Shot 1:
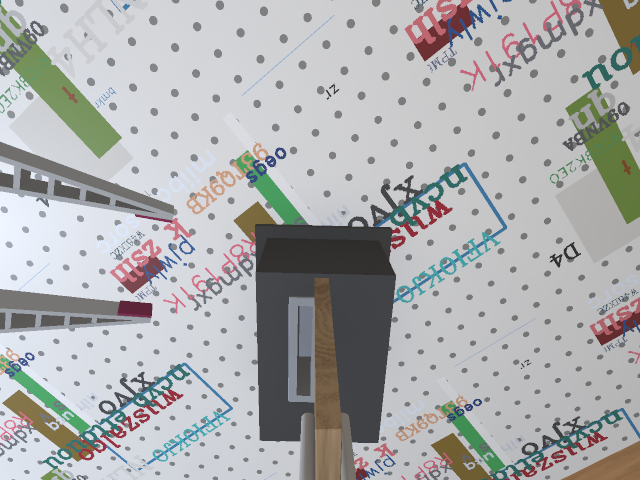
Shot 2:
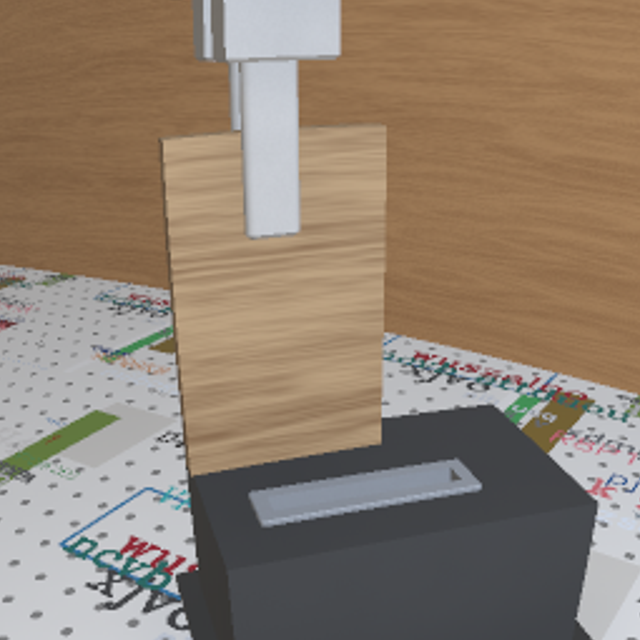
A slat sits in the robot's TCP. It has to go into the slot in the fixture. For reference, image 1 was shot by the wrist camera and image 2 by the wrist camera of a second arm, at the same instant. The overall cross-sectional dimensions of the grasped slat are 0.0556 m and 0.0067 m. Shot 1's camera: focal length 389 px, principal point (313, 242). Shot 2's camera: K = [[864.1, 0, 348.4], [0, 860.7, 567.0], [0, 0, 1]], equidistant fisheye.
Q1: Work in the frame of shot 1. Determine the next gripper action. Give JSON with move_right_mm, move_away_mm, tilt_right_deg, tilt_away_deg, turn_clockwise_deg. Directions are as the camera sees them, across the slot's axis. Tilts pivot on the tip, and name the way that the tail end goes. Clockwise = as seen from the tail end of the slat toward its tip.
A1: {"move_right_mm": -8.6, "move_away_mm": 21.4, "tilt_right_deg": 0, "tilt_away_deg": 0, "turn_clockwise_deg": 2}
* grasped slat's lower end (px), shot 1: (321, 329)
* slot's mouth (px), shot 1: (304, 352)
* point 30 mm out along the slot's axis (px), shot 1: (303, 391)
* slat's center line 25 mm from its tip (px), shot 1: (322, 360)
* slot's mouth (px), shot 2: (366, 487)
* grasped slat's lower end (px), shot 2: (285, 454)
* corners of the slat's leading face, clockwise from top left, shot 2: (186, 465), (372, 434), (381, 444), (190, 476)
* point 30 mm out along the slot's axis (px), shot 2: (367, 392)
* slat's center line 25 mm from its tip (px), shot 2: (281, 373)
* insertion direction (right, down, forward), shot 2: [0.00, 0.81, 0.58]
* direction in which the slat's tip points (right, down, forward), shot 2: [0.00, 0.81, 0.58]
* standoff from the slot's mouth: 11 mm
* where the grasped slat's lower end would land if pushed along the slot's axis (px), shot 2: (286, 486)
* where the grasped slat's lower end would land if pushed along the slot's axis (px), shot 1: (320, 318)
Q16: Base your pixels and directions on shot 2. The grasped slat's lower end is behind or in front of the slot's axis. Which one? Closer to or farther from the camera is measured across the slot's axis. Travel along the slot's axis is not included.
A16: behind
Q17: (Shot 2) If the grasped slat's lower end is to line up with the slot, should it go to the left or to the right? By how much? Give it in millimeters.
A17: right, 23 mm
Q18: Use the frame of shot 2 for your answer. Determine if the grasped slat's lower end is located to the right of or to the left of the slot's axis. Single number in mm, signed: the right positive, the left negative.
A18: -23
